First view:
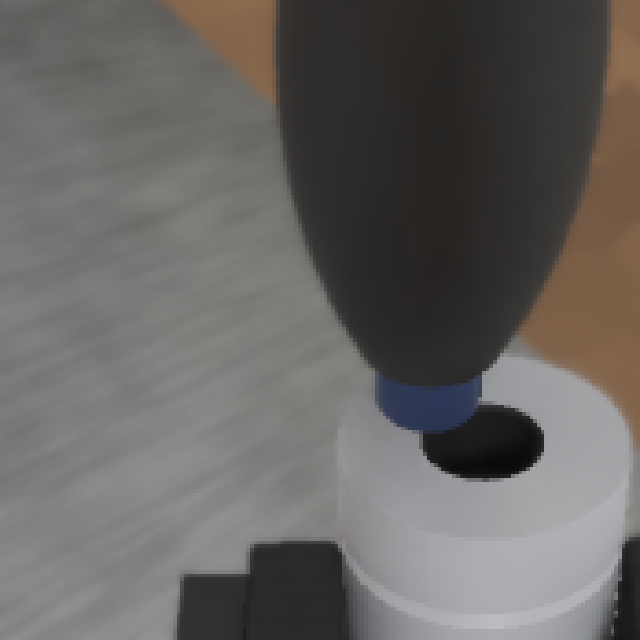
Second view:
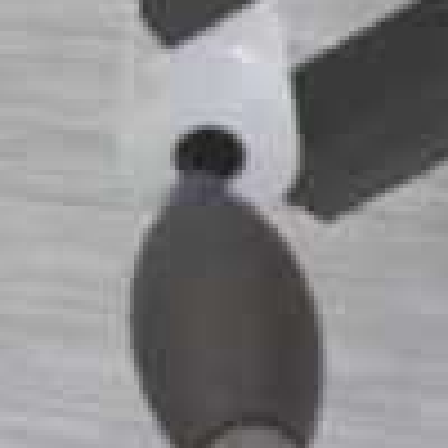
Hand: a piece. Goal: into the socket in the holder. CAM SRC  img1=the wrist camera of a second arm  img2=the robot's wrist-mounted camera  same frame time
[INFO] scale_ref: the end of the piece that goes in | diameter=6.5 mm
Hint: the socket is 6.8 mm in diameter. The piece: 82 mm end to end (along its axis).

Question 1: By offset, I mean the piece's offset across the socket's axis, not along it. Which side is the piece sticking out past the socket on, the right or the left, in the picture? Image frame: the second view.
left
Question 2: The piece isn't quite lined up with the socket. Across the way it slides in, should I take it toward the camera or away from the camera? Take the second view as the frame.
toward
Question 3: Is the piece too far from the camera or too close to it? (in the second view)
Too far from the camera, by 4.5 mm.
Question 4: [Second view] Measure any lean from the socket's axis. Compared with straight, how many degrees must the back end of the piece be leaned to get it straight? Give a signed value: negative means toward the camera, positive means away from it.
+4°
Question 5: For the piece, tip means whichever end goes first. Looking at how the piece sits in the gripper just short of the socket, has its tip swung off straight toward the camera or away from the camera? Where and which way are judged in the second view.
Its tip has swung 4° away from the camera.
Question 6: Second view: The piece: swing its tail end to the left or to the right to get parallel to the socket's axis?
Left
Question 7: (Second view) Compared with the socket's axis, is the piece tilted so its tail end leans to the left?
No
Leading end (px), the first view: [427, 397]
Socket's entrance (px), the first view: [482, 440]
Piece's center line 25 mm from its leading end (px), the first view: [440, 42]
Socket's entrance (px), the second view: [209, 156]
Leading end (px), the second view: [199, 198]
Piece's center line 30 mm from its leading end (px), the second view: [232, 375]
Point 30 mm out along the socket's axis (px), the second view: [218, 349]
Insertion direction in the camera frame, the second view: [0.09, -0.50, 0.86]
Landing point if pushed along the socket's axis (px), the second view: [198, 194]
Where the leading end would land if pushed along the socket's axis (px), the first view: [427, 407]
